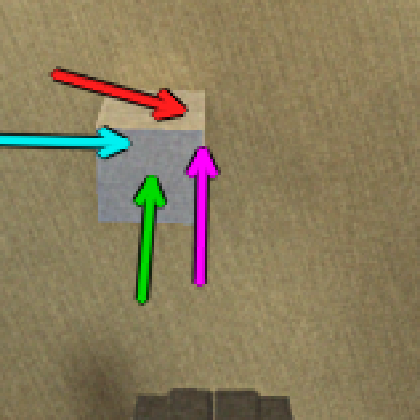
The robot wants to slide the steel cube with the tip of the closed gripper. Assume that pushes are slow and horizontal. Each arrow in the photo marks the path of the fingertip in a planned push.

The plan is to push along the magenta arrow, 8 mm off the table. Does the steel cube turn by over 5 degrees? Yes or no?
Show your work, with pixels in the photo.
The push goes from (199, 282) to (202, 152).
In the photo, it goes mostly up.
The center of mass is at (153, 155). Projected to the push's height, it's at (154, 145).
The push's line passes right of the center of mass.
Pushing up, right of the center of mass, turns it counterclockwise.
Answer: Yes
